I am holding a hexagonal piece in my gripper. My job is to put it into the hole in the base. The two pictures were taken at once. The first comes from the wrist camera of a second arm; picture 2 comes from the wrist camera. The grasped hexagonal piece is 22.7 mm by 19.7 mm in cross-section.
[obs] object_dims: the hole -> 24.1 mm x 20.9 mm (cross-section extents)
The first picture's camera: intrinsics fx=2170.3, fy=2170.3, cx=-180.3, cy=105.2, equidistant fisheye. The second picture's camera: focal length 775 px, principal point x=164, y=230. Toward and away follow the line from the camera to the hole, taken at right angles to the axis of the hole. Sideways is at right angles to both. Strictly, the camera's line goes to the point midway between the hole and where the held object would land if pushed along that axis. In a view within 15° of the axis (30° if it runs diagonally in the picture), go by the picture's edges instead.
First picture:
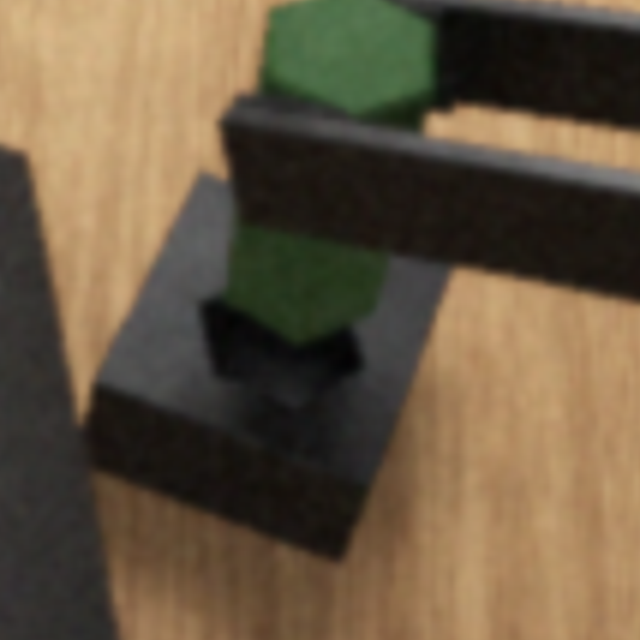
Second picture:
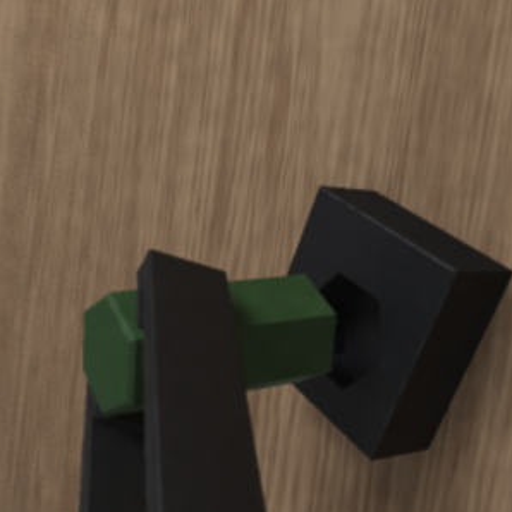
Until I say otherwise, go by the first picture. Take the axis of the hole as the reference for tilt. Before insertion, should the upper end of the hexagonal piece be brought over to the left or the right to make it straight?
right
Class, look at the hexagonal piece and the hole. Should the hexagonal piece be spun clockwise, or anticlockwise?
anticlockwise
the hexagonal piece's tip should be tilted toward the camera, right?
yes
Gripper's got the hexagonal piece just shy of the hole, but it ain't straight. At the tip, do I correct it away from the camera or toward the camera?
Toward
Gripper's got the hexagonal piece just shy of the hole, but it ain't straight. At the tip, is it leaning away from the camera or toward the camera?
Away
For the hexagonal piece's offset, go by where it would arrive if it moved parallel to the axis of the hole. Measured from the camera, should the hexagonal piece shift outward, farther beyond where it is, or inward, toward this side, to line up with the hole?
Inward
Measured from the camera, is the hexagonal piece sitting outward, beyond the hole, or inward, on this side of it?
Outward
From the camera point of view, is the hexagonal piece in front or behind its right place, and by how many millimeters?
Behind, 1.0 mm
